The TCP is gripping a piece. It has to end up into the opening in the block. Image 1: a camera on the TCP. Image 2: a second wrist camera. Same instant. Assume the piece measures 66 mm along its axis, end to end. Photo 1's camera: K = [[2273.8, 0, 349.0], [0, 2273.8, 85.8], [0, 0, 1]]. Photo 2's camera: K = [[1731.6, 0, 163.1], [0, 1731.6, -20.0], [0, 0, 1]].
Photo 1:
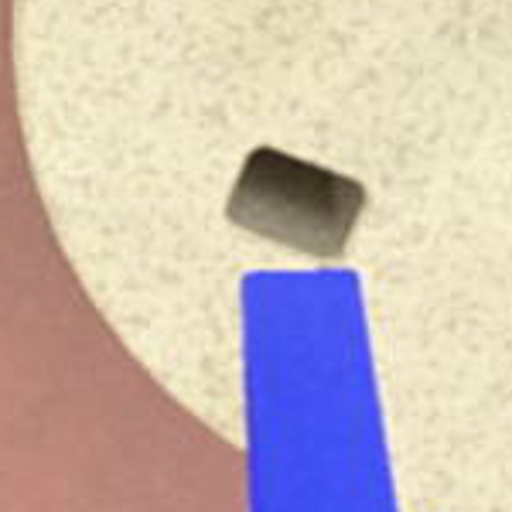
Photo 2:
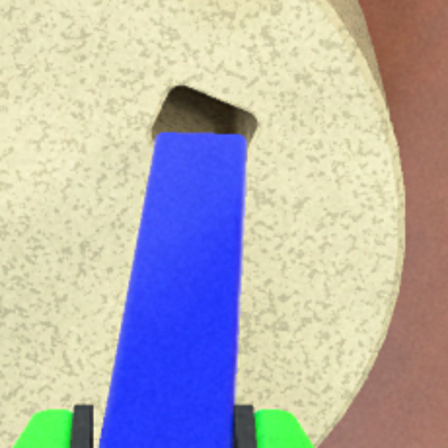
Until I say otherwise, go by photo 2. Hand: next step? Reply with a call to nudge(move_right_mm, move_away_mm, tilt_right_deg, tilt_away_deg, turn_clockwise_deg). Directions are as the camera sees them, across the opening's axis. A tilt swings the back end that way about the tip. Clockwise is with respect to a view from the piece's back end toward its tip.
nudge(0.2, 2.5, 2, 1, 24)
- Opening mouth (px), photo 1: (295, 205)
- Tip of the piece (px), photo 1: (300, 305)
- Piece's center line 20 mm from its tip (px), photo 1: (313, 429)
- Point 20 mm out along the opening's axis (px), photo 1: (298, 307)
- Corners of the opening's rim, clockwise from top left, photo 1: (254, 142), (373, 188), (336, 268), (218, 222)
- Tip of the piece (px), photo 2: (200, 161)
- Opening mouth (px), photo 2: (204, 130)
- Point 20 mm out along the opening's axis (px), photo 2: (202, 208)
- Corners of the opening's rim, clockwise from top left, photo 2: (173, 82), (262, 119), (233, 178), (145, 141)
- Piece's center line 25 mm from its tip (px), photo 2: (188, 271)
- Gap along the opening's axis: 14 mm
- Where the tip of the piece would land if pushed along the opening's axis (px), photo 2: (202, 109)
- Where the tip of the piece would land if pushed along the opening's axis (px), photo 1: (298, 233)

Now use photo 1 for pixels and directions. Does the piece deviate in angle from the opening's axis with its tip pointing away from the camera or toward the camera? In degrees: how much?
Toward, 0.8°
